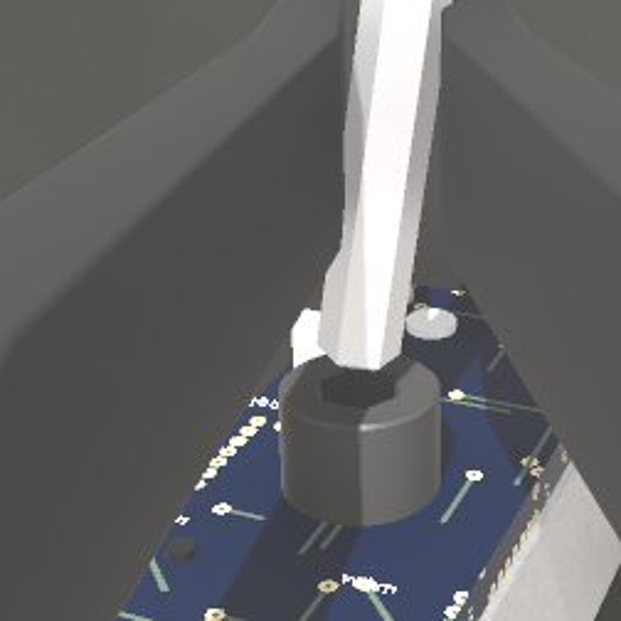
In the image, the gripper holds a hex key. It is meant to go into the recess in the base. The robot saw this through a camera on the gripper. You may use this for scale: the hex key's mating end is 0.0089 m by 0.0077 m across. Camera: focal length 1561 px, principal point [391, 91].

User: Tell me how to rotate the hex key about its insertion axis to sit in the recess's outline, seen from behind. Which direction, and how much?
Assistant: Clockwise, 23 degrees
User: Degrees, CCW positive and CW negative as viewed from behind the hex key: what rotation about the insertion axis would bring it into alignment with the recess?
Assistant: -23°
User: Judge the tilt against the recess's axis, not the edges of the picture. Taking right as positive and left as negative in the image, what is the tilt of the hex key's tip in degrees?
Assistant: -8°
